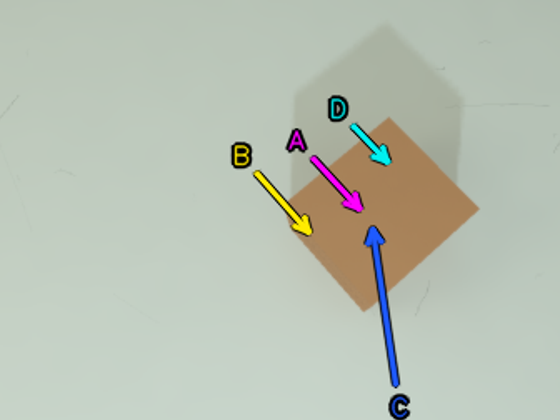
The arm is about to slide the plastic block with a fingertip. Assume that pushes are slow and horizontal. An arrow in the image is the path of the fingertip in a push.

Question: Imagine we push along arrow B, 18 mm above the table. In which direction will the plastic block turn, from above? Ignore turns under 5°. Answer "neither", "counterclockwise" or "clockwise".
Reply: counterclockwise
